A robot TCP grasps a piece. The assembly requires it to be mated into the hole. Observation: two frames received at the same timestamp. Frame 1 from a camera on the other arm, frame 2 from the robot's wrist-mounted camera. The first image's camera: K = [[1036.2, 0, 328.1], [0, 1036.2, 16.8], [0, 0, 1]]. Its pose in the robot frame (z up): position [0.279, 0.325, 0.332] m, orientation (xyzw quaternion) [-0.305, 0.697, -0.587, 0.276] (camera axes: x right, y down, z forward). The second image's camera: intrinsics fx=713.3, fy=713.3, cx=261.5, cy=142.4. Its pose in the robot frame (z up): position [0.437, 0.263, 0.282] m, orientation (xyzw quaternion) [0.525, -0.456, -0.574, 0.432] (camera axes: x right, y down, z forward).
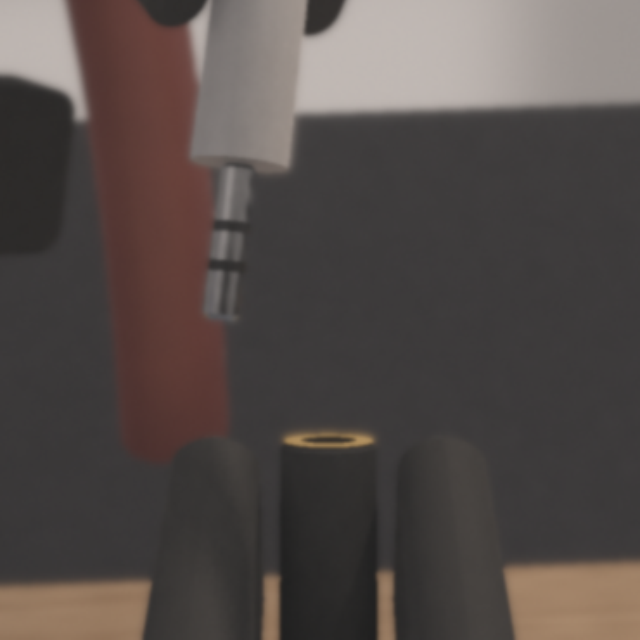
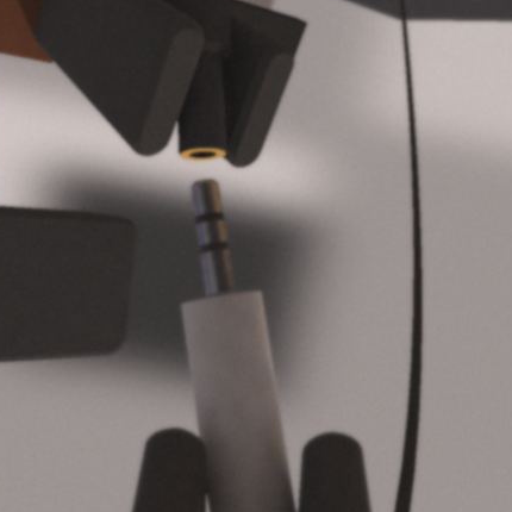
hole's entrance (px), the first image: (328, 440)
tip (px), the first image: (220, 320)
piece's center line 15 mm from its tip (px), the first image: (240, 154)
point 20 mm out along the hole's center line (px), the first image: (328, 169)
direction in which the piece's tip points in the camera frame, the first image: [-0.09, 0.95, -0.29]
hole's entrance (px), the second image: (202, 154)
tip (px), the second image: (204, 181)
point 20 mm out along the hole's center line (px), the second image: (208, 292)
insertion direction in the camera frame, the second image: [-0.06, -0.96, 0.28]
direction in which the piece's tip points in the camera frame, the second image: [-0.16, -0.95, 0.25]
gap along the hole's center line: 8 mm
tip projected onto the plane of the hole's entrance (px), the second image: (201, 117)
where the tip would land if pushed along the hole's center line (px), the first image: (218, 416)
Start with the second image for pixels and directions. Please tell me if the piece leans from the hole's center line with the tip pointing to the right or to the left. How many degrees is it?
6 deg left
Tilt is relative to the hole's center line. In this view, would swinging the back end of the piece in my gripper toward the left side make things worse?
No
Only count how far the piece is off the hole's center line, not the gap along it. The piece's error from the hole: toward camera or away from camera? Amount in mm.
Toward camera, 17 mm.
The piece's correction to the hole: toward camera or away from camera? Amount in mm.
Away from camera, 17 mm.
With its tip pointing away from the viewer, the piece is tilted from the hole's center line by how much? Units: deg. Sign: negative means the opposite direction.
-1
